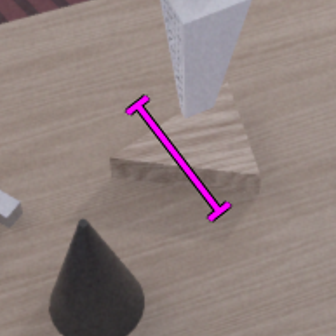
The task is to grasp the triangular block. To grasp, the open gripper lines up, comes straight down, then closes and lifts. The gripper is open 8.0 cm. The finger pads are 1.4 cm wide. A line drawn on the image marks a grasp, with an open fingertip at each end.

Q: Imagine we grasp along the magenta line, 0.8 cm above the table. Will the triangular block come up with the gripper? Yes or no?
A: Yes
